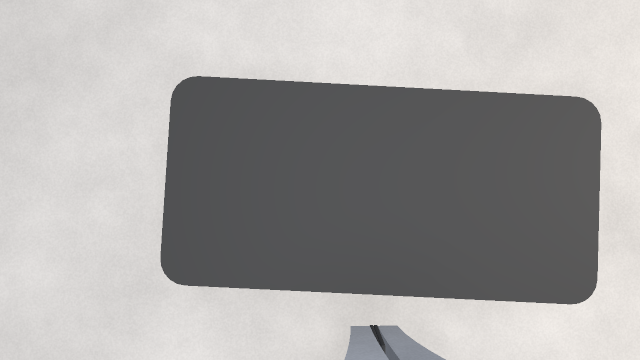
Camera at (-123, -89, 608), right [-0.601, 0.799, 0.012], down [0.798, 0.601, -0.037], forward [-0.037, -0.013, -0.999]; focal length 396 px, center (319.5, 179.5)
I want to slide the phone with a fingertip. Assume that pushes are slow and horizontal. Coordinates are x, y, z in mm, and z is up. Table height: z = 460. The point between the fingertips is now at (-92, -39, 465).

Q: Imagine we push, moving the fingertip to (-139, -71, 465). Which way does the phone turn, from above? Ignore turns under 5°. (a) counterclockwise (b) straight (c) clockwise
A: b

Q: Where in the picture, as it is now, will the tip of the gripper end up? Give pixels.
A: (379, 190)

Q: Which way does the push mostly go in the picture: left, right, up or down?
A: up
